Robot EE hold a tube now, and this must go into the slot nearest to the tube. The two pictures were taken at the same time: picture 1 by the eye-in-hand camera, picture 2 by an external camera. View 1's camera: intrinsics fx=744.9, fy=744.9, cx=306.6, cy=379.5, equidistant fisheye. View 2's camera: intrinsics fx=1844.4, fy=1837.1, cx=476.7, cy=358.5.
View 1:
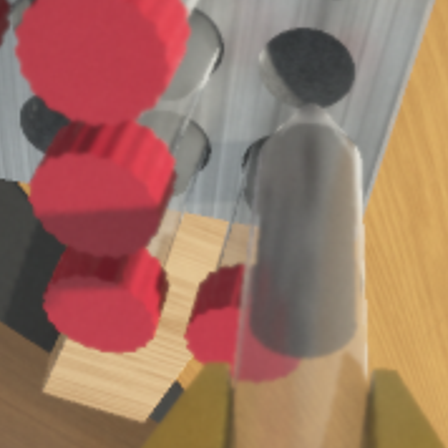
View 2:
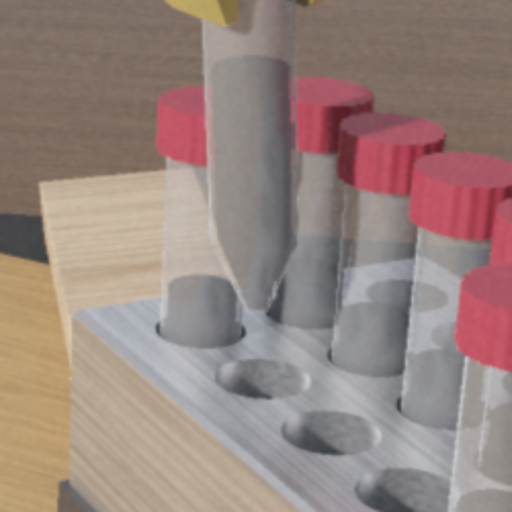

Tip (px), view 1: (311, 113)
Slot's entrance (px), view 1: (306, 70)
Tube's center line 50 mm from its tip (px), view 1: (302, 347)
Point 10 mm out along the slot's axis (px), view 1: (299, 98)
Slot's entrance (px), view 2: (262, 378)
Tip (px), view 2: (256, 310)
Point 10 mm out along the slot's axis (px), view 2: (265, 330)
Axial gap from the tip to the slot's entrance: 15 mm
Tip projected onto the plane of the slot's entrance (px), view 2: (252, 382)
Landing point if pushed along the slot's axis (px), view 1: (321, 70)
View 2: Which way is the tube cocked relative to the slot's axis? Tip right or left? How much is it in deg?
Right, 4.4°
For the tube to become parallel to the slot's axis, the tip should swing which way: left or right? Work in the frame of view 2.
Left
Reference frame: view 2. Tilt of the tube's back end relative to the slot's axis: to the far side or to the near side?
Near side
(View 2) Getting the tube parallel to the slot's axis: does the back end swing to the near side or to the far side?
Far side
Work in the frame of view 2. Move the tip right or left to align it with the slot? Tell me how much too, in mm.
Right, 2 mm
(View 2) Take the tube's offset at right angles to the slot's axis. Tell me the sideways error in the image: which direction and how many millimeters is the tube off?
Left, 2 mm
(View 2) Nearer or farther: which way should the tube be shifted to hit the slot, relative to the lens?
Farther
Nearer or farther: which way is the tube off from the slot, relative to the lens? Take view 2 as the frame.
Nearer
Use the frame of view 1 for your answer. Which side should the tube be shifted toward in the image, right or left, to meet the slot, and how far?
Left, 3 mm
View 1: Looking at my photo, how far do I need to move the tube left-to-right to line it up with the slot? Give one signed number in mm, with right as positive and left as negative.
-3 mm
